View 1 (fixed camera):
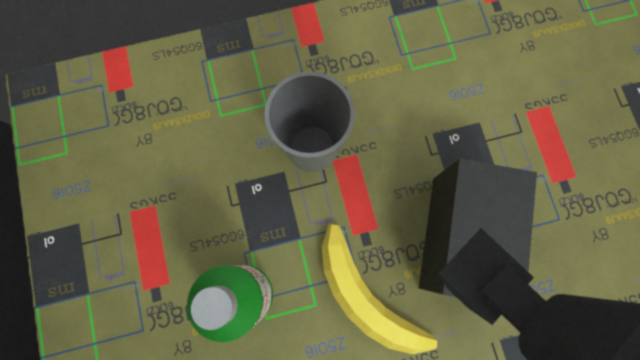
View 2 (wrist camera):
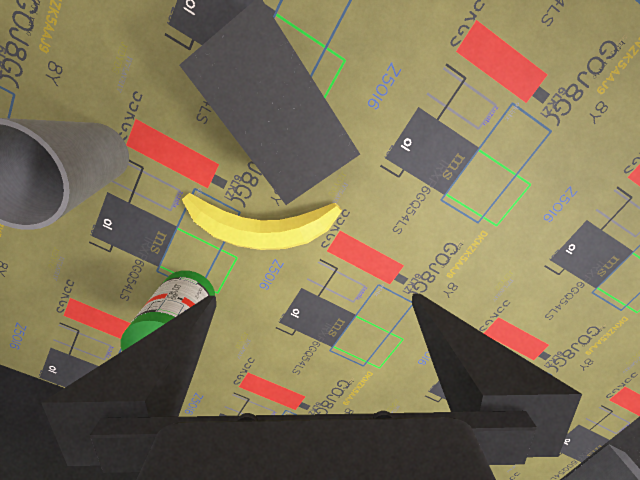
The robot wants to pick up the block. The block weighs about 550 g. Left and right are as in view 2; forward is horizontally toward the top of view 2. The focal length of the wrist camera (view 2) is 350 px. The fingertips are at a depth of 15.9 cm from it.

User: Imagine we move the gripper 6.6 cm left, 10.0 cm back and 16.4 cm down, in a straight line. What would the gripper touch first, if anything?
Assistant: The bottle

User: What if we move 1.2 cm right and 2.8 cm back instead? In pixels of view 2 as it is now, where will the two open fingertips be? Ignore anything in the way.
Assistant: (247, 349) and (430, 346)

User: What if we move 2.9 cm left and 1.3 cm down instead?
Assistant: (163, 286) and (346, 284)
